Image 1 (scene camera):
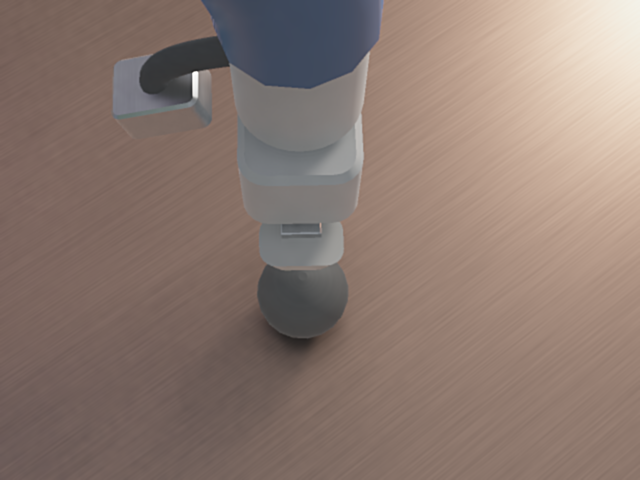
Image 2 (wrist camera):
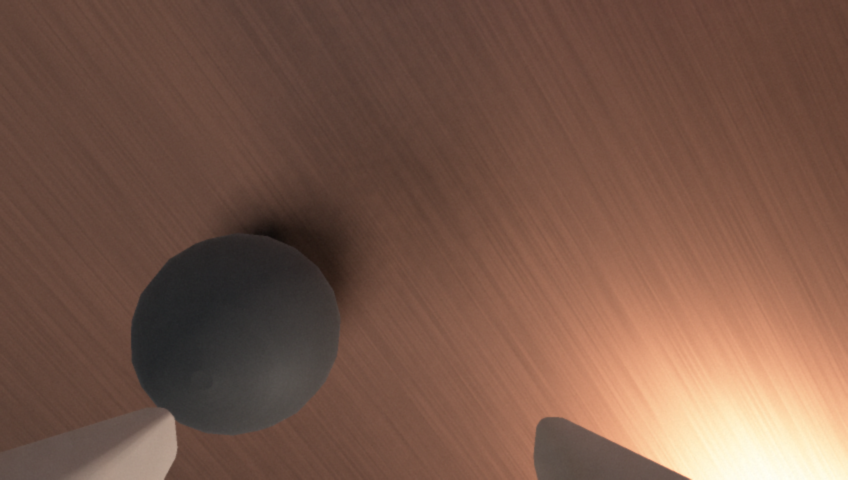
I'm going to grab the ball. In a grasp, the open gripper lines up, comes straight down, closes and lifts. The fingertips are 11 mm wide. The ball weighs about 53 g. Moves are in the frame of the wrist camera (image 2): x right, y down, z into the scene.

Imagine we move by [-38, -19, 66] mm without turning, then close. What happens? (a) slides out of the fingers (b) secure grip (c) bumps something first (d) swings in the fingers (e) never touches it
b

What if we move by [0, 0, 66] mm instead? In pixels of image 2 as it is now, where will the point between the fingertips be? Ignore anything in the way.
[383, 357]

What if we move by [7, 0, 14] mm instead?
[395, 412]
